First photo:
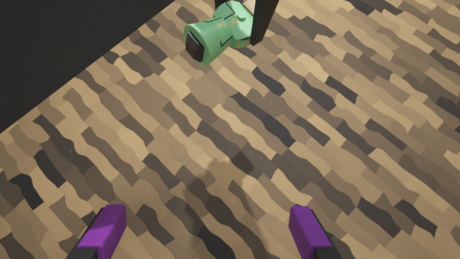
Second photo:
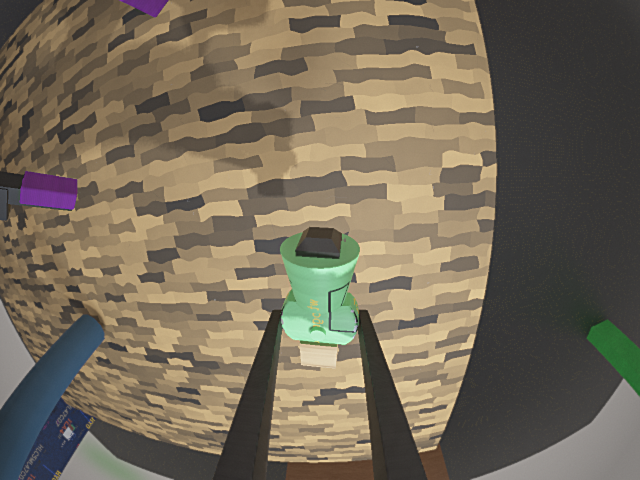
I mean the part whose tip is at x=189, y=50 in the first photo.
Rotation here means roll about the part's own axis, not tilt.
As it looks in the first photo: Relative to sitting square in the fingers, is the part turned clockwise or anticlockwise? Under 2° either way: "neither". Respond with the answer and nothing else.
clockwise

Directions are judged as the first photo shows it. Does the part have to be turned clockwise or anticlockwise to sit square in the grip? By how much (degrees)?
anticlockwise, 7.3°

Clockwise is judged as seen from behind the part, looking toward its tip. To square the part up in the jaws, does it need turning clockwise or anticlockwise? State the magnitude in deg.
clockwise, 7.3°

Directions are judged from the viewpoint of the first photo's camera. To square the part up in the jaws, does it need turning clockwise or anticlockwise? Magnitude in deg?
anticlockwise, 7.3°
